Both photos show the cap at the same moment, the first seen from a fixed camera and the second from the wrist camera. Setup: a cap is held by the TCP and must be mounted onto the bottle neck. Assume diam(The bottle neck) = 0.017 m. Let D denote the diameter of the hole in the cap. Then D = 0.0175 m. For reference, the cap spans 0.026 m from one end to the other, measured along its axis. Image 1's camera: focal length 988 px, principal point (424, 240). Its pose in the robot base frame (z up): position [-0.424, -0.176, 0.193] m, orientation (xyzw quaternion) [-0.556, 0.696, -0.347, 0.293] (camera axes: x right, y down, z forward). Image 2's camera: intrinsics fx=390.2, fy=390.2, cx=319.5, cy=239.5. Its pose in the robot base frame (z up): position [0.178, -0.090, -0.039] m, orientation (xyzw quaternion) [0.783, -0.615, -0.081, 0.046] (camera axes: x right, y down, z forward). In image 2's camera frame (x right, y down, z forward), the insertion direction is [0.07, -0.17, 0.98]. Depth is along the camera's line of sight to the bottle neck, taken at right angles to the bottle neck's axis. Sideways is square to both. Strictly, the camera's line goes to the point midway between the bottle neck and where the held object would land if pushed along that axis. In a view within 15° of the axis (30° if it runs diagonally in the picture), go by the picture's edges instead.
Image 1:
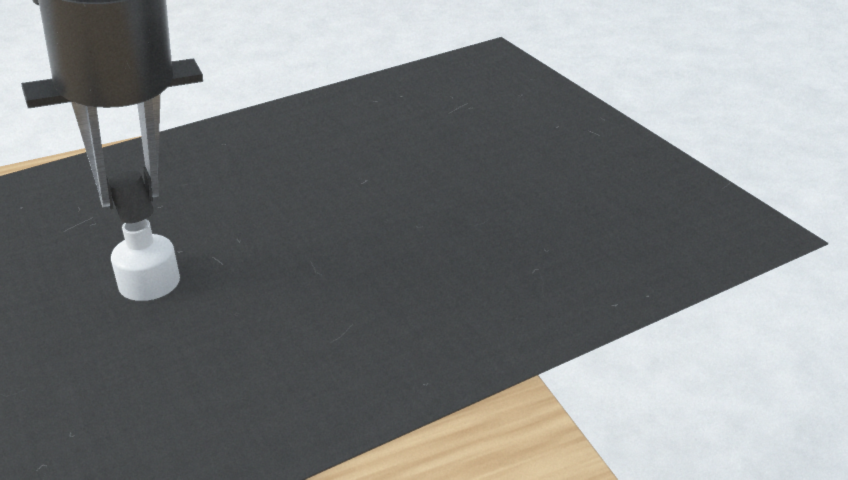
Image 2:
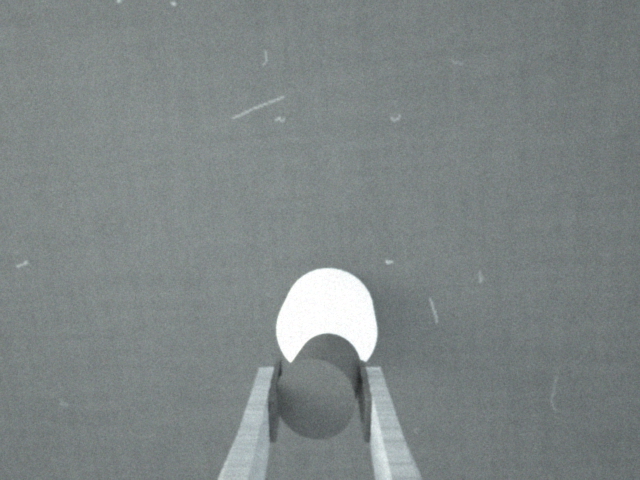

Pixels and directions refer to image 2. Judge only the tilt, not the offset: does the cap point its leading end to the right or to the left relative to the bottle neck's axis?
right
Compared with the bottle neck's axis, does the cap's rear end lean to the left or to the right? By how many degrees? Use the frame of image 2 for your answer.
7 degrees left
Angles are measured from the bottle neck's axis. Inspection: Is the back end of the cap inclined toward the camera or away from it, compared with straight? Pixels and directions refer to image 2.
The back end is inclined 7° toward the camera.
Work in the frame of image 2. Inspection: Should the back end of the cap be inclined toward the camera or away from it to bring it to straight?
The back end should be inclined 7° away from the camera.
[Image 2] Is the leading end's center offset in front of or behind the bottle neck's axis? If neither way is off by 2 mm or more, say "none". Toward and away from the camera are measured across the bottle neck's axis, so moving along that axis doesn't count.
none
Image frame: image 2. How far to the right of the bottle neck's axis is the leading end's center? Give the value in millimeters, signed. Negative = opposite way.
+2
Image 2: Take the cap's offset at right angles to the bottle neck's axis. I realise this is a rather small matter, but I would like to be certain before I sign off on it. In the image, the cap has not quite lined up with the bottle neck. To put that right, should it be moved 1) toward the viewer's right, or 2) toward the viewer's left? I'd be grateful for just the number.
2
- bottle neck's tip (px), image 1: (135, 225)
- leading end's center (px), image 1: (137, 214)
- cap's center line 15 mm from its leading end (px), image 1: (129, 194)
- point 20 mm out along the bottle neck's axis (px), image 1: (129, 198)
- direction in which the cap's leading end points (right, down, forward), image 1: [0.17, 0.84, 0.52]
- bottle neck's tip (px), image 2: (322, 357)
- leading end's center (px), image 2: (329, 364)
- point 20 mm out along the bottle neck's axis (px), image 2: (318, 389)
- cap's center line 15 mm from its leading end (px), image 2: (321, 383)
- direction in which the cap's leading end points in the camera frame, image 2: [0.17, -0.04, 0.98]
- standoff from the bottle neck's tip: 7 mm
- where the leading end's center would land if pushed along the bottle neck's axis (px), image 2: (330, 355)
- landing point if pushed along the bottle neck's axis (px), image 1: (139, 223)
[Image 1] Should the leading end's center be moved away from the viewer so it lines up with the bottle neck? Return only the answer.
no
